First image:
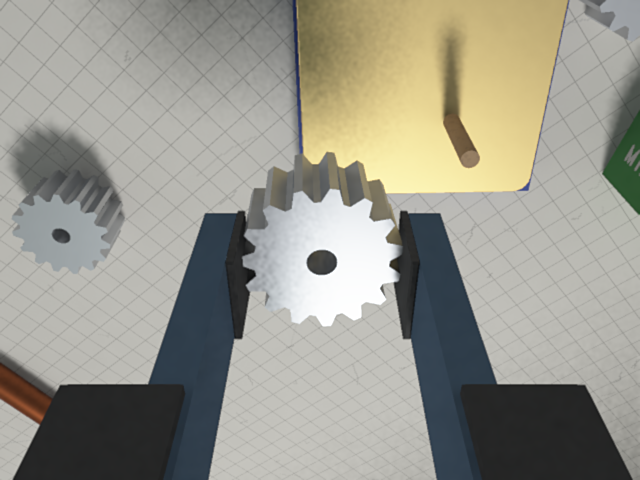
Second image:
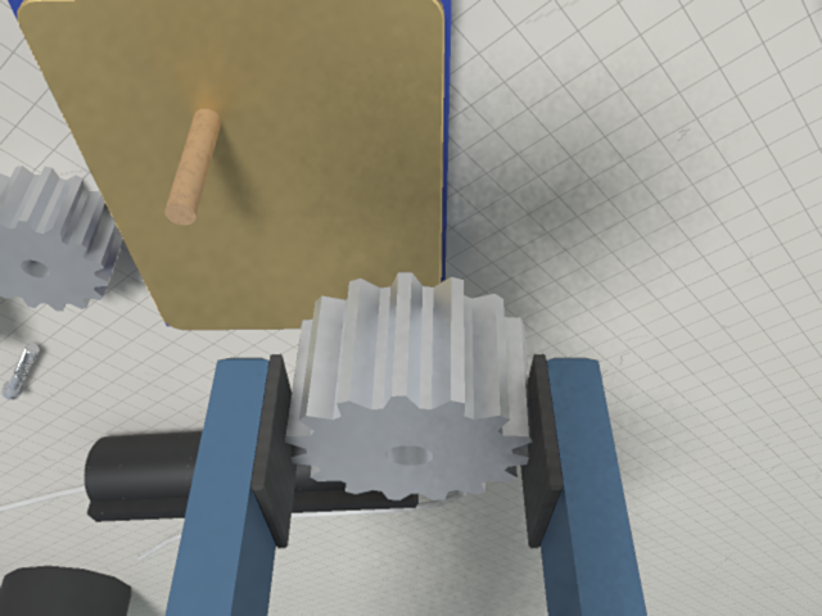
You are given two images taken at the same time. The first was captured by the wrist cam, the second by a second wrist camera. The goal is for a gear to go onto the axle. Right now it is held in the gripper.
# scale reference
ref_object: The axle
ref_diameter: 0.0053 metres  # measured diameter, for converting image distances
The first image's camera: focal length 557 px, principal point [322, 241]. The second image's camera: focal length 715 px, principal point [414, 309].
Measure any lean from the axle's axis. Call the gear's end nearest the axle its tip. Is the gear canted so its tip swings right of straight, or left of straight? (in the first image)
Left

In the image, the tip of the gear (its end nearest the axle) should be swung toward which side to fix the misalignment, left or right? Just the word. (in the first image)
right

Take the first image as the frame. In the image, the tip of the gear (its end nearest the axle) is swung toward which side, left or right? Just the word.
left

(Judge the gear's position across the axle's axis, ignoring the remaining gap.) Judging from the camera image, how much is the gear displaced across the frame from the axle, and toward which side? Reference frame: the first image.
39.4 mm toward the left

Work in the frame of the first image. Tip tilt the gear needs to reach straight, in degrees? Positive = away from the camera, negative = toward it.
-2°
